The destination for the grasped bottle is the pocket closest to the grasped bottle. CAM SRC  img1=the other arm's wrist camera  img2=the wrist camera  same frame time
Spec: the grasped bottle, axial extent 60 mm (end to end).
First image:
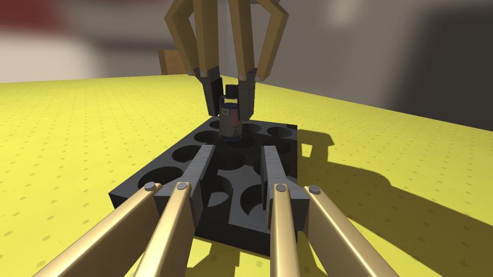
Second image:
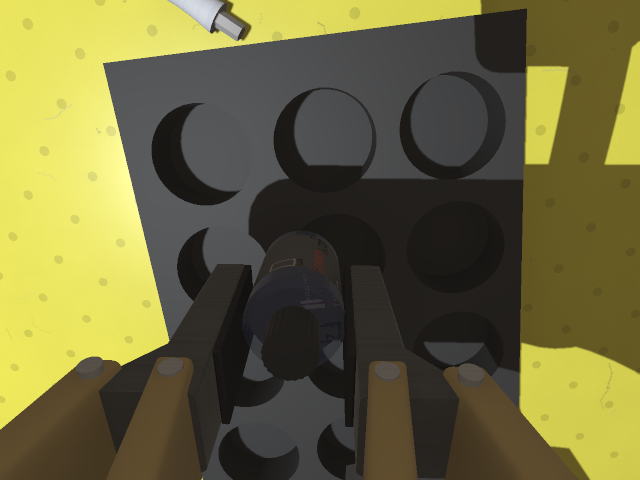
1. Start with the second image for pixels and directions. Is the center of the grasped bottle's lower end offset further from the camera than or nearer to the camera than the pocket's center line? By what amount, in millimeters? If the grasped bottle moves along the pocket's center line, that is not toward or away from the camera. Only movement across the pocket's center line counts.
further, 2.1 mm
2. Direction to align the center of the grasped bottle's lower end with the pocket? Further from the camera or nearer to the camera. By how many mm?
nearer, 2.1 mm
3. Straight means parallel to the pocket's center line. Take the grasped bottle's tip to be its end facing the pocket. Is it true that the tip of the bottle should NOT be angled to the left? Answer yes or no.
yes
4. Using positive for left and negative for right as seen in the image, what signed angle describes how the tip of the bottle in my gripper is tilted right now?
2°
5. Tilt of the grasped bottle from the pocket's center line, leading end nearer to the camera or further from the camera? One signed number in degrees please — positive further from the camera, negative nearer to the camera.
1
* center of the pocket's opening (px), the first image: (240, 140)
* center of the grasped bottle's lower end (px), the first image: (230, 137)
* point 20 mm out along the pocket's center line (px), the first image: (241, 125)
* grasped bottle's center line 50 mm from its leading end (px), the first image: (231, 95)
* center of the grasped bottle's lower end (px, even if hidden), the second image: (301, 264)
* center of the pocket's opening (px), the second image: (337, 260)
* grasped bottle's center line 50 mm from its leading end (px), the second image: (293, 332)
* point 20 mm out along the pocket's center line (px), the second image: (338, 281)
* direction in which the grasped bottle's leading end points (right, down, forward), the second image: [0.00, -0.28, 0.96]
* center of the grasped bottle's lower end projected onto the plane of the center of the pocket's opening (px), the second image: (302, 262)
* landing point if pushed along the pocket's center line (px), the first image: (230, 139)
